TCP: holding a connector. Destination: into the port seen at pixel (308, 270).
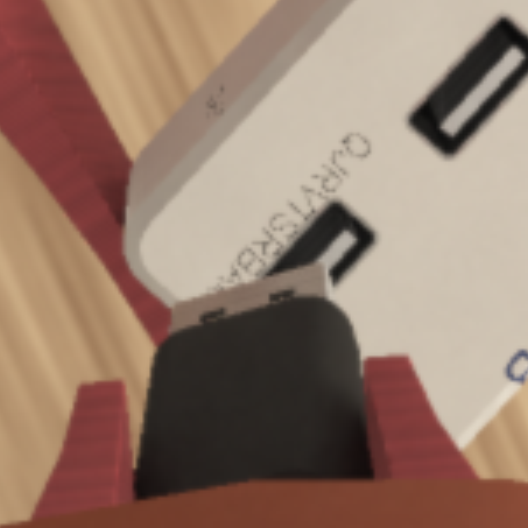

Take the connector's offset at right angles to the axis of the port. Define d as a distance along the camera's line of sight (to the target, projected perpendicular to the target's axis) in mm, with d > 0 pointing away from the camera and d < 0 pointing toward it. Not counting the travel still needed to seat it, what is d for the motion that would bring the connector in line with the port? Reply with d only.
7
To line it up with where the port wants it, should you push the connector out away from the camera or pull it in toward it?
Push out
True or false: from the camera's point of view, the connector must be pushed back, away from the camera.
True
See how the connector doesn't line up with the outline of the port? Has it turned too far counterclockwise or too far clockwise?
clockwise
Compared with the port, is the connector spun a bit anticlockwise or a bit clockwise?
clockwise
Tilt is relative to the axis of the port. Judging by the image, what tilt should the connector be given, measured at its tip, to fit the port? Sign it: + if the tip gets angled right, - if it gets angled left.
-2°
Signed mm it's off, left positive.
5 mm
